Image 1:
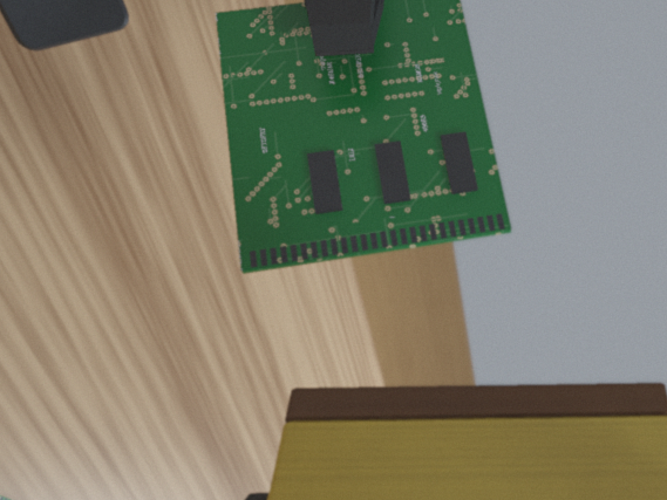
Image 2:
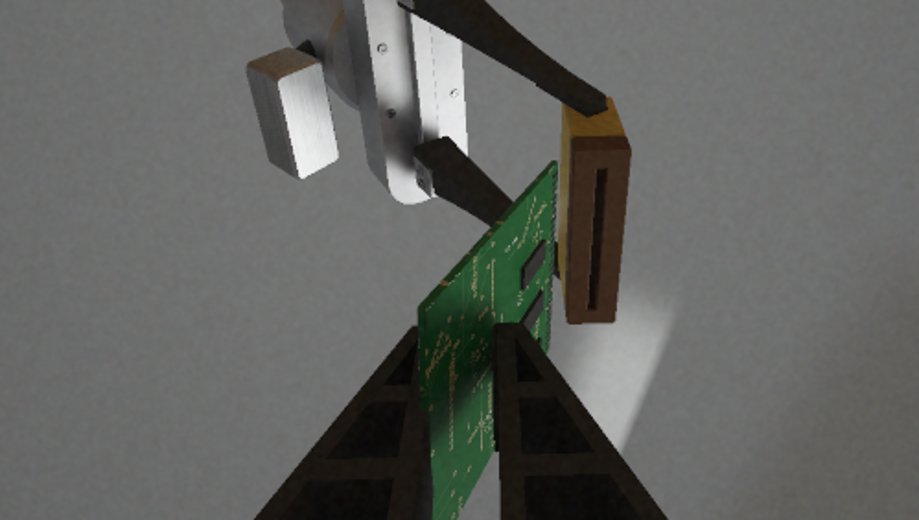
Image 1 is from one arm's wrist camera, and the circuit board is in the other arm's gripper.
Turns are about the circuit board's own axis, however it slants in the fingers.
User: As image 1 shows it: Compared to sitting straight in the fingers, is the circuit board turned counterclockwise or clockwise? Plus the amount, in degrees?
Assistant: 2.4° counterclockwise

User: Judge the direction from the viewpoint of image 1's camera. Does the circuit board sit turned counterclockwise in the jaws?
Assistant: Yes

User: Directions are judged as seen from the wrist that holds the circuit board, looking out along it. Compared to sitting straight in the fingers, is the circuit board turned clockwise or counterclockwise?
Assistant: Clockwise
